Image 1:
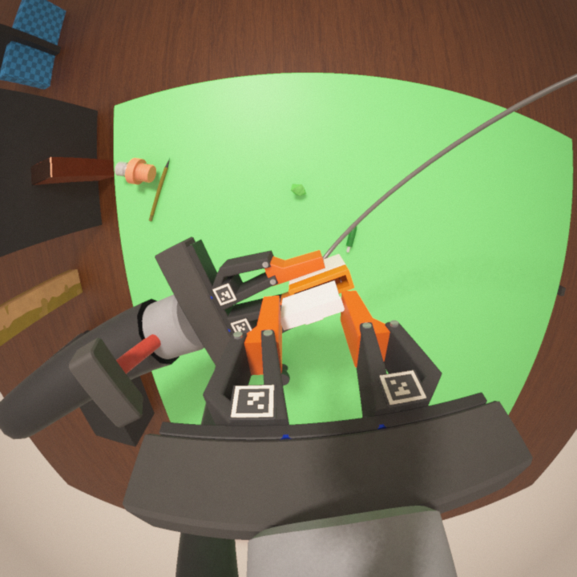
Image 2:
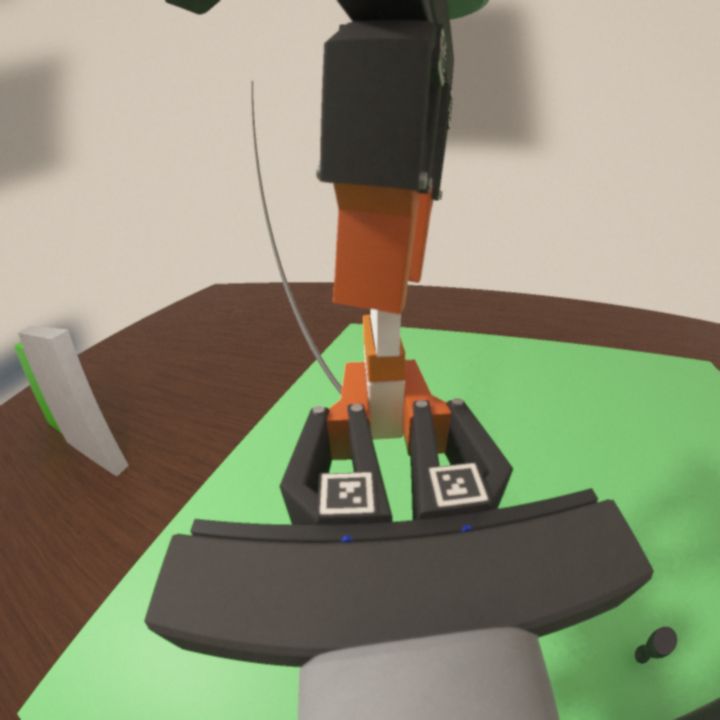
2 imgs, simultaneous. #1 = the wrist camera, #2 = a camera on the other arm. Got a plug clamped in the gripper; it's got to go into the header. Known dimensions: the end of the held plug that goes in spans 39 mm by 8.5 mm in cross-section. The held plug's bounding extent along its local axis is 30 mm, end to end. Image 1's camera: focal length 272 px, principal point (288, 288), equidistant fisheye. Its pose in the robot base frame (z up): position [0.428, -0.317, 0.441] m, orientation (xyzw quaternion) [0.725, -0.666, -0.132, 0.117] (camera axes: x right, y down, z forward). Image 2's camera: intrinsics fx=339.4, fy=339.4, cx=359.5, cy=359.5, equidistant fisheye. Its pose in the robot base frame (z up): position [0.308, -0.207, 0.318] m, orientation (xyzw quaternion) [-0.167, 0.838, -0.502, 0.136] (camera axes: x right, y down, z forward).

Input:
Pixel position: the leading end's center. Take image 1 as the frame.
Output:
(310, 294)

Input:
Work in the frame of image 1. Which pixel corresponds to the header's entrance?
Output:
(321, 289)

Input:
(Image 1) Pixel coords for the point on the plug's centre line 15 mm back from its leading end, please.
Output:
(310, 304)

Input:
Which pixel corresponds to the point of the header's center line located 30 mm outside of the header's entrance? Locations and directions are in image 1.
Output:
(325, 307)

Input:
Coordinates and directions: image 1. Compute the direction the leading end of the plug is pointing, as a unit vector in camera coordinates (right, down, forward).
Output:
[0.05, -0.39, 0.92]

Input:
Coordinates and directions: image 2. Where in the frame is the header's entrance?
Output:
(381, 331)

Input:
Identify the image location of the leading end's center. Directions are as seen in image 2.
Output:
(383, 335)

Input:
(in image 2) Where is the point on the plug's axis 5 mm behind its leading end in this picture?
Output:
(383, 324)

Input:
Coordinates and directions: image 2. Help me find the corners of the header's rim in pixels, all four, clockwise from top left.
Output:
(369, 316), (387, 316), (397, 349), (374, 350)

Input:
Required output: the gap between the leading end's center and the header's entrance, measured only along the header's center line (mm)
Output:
1.9

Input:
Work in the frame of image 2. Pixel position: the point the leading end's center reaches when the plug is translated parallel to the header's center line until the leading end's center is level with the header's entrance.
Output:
(383, 339)

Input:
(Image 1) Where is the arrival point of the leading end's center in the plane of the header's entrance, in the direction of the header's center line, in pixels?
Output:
(310, 293)

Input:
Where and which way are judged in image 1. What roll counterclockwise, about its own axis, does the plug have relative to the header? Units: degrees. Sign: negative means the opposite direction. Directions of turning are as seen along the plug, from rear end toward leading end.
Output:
0

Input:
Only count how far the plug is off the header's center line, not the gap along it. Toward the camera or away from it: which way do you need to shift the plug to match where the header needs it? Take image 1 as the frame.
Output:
Toward

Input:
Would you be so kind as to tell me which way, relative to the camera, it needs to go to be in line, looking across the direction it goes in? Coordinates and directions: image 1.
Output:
Toward the camera

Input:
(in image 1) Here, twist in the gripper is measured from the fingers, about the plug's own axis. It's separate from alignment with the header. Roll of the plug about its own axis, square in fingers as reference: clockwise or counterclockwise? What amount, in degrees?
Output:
18 degrees counterclockwise

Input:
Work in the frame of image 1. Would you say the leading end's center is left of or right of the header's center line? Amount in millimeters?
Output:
8.8 mm left

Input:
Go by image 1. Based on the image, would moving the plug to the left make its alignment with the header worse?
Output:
Yes

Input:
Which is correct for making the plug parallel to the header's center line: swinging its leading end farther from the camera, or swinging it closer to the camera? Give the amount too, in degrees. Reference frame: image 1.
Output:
1 degree farther

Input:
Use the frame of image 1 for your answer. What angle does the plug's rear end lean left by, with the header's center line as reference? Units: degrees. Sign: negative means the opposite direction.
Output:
+1

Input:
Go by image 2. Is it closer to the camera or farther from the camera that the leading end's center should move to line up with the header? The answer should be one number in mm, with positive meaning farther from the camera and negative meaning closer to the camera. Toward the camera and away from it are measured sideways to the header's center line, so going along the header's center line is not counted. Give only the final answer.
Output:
+8.9
